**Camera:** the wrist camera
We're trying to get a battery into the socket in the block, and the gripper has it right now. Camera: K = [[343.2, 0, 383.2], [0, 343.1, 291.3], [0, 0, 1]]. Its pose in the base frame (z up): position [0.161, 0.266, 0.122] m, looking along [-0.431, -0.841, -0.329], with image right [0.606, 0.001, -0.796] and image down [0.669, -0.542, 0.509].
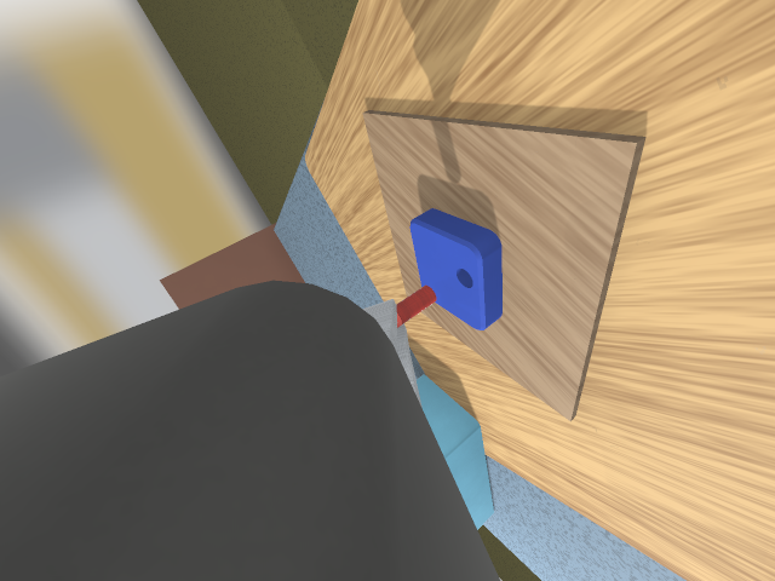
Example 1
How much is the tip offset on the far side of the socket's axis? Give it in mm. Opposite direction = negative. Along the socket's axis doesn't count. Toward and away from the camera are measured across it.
+3.9
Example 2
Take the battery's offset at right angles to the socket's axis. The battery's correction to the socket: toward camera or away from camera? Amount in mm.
Toward camera, 3.9 mm.
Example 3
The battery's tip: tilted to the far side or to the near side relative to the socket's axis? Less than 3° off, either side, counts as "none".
none
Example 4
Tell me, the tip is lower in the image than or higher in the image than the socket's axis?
higher
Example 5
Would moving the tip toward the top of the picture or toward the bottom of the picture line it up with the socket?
down
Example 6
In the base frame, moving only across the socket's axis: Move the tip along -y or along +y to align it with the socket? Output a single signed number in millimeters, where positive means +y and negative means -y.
+2.3
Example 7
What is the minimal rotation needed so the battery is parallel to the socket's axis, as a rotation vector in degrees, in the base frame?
[0, 0, 0]
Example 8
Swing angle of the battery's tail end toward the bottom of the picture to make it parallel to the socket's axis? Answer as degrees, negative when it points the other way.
0
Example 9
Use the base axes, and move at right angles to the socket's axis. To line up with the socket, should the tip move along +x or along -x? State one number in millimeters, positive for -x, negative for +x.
-4.9
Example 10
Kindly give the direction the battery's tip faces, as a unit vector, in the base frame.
[0.00, 0.00, -1.00]
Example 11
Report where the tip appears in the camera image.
[430, 293]
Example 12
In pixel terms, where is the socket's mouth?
[464, 278]
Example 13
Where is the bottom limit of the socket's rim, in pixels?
[471, 287]
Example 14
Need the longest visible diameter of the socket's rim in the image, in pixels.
23 px
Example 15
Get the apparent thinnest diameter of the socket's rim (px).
12 px
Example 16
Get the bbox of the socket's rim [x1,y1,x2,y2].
[456, 268, 473, 288]
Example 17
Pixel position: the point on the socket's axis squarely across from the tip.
[437, 297]
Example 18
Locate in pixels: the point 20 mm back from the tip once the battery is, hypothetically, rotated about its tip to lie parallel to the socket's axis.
[401, 312]
